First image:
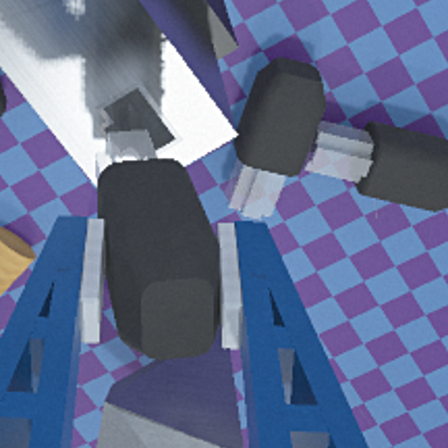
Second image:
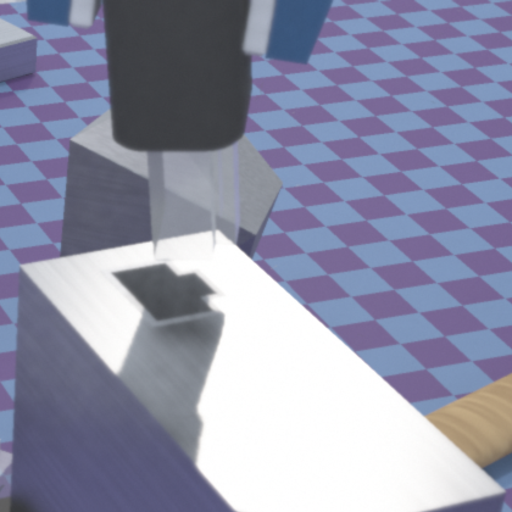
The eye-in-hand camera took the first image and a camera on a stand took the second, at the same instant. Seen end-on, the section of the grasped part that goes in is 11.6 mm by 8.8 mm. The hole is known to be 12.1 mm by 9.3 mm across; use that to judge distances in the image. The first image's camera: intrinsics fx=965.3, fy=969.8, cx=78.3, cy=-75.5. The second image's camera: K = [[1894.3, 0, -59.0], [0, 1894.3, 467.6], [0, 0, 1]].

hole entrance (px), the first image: (139, 123)
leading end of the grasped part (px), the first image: (127, 162)
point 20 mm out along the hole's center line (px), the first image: (146, 192)
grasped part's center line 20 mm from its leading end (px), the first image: (148, 226)
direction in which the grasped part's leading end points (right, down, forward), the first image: [-0.10, -0.24, 0.97]
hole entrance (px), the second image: (161, 291)
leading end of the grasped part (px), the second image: (189, 234)
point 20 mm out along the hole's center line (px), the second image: (175, 127)
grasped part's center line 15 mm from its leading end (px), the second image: (183, 115)
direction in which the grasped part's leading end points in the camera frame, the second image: [0.12, 0.78, 0.61]
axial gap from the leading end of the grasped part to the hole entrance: 5.5 mm
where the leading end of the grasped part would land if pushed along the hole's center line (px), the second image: (185, 277)
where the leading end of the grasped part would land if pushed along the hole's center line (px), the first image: (126, 144)

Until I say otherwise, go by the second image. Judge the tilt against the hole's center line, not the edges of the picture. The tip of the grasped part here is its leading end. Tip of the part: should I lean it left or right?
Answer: Left.

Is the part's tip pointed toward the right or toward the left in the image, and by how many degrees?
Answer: Toward the right, 7°

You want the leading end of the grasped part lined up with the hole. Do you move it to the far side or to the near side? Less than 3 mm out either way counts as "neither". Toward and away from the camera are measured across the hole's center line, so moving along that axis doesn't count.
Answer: near side

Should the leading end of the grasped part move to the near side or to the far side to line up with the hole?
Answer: near side

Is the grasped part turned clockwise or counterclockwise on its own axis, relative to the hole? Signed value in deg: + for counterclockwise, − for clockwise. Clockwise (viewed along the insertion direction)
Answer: -33

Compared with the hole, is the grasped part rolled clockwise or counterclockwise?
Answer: clockwise

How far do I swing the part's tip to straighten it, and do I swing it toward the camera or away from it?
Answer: 5°, toward the camera

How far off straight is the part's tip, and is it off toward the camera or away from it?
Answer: 5°, away from the camera

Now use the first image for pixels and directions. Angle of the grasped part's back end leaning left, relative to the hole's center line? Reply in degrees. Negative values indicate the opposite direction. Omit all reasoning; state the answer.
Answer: -7

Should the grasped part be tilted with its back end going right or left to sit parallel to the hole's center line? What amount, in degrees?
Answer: 7 degrees left
